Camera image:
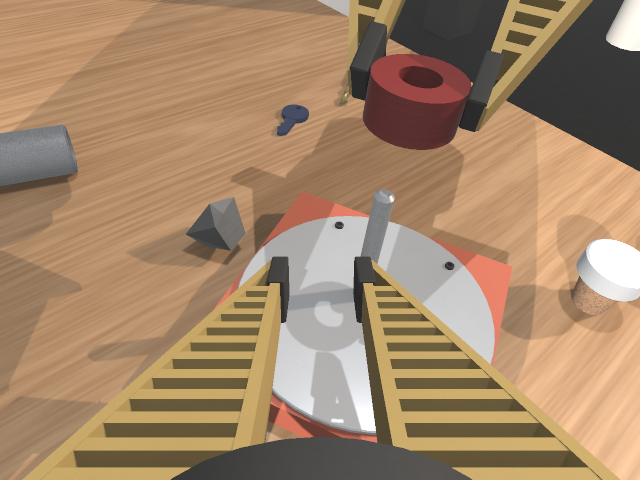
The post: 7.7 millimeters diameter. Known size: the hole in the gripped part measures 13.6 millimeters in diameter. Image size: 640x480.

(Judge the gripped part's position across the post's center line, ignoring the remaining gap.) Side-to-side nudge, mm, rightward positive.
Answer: -1.9 mm
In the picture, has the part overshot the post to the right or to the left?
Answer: It has overshot to the right.
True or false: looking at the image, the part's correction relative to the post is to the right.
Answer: False
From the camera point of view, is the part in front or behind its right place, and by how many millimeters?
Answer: Behind, 1.1 mm
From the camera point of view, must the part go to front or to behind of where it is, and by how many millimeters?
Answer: To front, 1.1 mm
